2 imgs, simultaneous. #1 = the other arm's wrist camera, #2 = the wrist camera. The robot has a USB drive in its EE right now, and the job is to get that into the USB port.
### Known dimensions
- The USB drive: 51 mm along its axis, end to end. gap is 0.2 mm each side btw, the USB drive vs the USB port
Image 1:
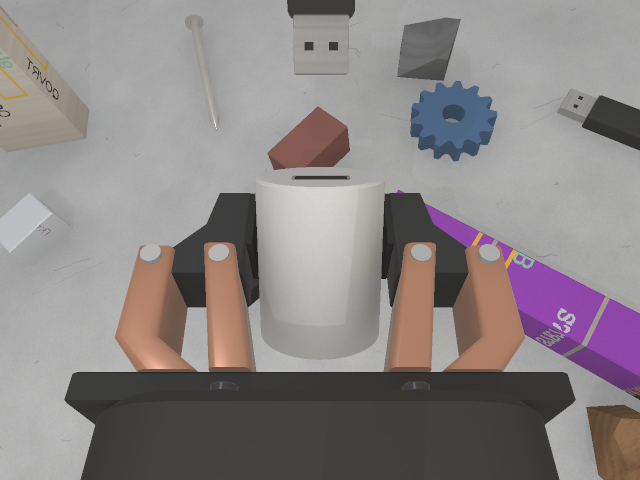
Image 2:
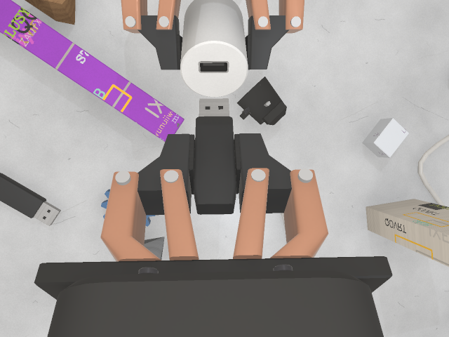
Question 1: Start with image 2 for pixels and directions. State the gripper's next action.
It's lined up and straight, so guide it straight in.
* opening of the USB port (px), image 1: (321,177)
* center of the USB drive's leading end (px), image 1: (321,74)
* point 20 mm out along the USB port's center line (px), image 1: (321,89)
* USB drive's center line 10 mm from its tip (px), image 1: (321,26)
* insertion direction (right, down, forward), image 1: [0.00, 0.96, 0.29]
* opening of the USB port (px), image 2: (213,67)
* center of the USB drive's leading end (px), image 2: (214,102)
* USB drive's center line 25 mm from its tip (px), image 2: (214,148)
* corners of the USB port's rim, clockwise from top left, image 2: (199,62), (227,62), (227,71), (200,71)
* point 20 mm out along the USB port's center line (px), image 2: (214,96)
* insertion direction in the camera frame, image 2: [-0.03, -0.81, 0.59]
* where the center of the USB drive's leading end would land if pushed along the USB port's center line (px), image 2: (213,67)
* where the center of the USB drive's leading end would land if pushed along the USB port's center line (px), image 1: (321,177)
